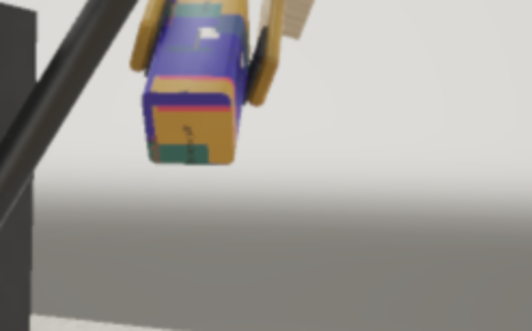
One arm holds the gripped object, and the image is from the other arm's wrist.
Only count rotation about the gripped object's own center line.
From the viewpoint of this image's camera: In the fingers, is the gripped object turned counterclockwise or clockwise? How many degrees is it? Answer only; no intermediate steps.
counterclockwise, 19°
